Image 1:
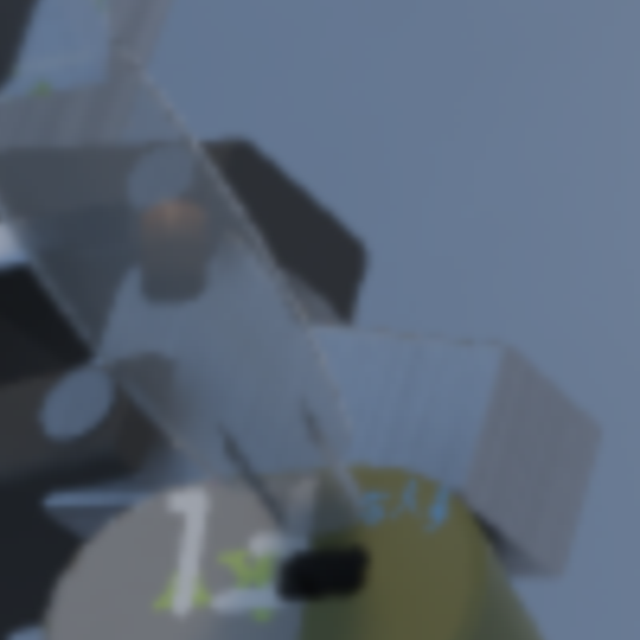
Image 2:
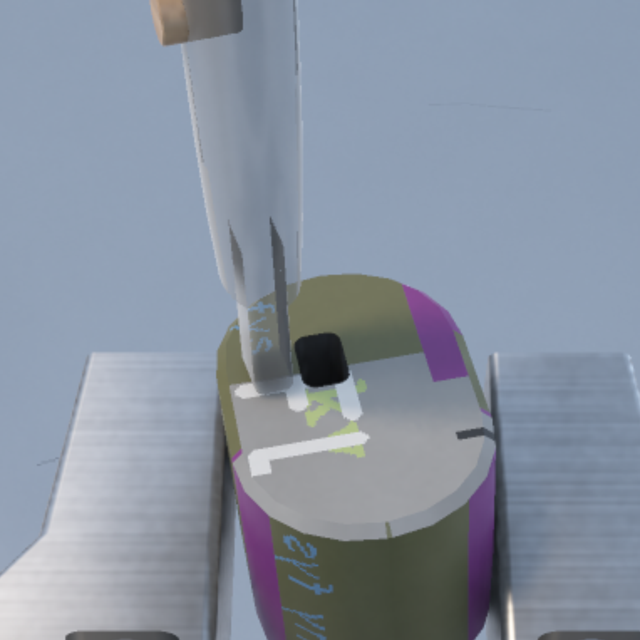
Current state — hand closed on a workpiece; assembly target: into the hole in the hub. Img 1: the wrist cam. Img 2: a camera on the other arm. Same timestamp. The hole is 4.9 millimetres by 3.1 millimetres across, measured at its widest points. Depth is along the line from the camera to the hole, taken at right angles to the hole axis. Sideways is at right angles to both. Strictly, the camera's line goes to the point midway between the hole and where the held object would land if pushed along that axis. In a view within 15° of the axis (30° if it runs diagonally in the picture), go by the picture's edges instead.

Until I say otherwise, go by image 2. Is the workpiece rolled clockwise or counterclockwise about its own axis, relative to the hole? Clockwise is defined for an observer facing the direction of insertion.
Counterclockwise
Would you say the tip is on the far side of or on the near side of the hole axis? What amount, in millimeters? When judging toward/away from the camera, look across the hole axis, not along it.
1 mm to the near side
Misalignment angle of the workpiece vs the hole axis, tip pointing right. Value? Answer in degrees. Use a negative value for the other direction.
-1.6
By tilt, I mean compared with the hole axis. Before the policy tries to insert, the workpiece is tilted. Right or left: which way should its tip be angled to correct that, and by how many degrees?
Right, 1.6 degrees
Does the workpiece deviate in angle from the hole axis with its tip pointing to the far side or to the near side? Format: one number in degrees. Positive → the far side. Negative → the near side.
-1.1
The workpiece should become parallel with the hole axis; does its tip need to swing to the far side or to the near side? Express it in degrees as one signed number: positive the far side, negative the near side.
+1.1
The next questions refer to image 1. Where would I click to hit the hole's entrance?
(323, 574)
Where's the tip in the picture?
(322, 513)
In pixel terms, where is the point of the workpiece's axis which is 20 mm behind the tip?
(212, 349)
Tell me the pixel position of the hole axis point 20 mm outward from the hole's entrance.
(207, 403)
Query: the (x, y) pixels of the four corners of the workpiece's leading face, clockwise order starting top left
(282, 500), (361, 485), (362, 526), (282, 541)
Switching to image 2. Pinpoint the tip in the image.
(267, 370)
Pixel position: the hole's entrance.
(321, 359)
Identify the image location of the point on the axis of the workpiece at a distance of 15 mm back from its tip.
(251, 180)
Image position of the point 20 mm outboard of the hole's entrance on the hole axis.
(298, 100)
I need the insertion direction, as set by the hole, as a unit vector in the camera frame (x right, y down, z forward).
[0.05, 0.68, 0.74]
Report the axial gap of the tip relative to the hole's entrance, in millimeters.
0
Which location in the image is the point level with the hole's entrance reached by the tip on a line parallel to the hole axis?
(267, 373)
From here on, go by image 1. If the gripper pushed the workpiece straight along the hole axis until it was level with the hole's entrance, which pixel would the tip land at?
(323, 515)
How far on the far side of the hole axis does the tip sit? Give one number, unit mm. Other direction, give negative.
+3
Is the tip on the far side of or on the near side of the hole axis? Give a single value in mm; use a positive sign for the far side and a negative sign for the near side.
+3
